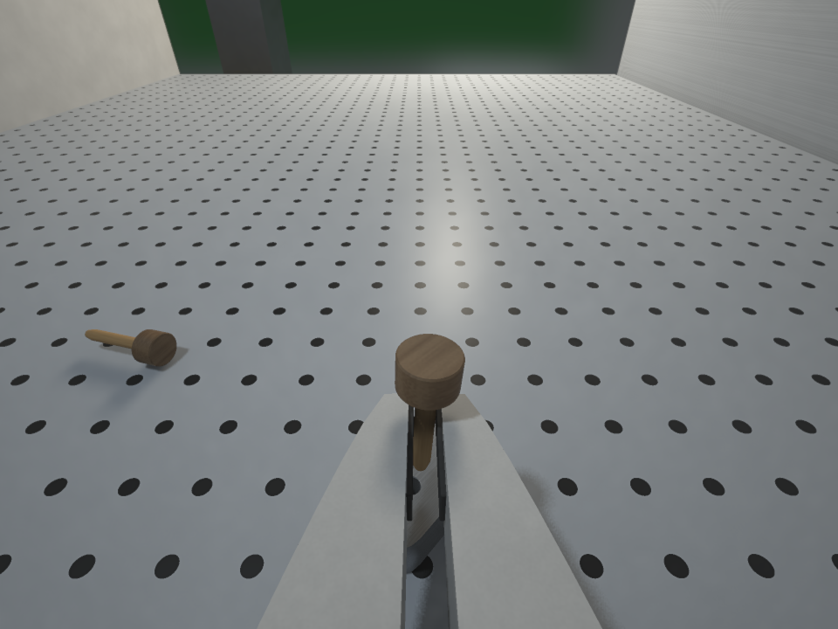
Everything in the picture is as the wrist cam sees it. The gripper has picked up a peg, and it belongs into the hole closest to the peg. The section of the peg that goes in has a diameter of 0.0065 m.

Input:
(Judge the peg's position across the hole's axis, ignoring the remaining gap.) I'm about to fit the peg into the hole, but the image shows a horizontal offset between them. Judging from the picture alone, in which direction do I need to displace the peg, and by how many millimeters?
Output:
Left, 3.3 mm.
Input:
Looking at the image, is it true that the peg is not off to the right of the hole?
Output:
No
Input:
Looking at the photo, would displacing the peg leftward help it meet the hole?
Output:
Yes
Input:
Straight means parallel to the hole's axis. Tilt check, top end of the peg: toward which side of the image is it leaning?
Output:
Right
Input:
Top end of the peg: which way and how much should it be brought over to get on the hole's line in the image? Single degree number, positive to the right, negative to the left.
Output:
-3°
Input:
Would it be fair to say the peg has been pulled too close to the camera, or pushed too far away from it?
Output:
pulled
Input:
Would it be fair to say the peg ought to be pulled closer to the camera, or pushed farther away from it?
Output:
pushed
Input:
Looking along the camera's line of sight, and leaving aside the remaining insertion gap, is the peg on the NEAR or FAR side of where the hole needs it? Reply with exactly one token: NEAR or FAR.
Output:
NEAR
